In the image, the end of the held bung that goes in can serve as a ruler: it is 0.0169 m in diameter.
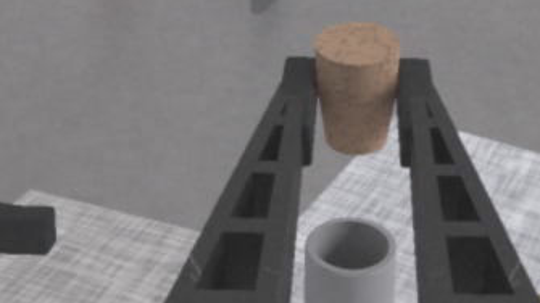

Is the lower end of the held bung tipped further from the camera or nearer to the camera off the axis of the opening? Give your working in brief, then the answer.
Lower end at (356, 136)
20 mm back along its center line: (357, 58)
If it were straight, that would be at (360, 54)
The difference has a component of 3.8 px nearer to the camera
At about 2.03 px/mm, that's 3.8 / 2.03 = 1.9 mm
Its tail end leans asin(1.9 / 20) = 5° that way, so its lower end points further from the camera
=> Further
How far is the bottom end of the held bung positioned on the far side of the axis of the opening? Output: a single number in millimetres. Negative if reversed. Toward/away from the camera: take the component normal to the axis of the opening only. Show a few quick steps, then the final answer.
Lower end at (356, 136), opening at (351, 244)
Gap along the axis ≈ 27.1 mm
Pushed straight in, it lands at (351, 238)
Its miss has a component of 5.7 px further from the camera
Scale that way ≈ 2.76 px/mm
Offset = 5.7 / 2.76 = 2.1 mm
=> 2.1
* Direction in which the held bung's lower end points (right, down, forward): [-0.01, 0.91, 0.42]
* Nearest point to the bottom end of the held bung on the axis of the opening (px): (356, 141)
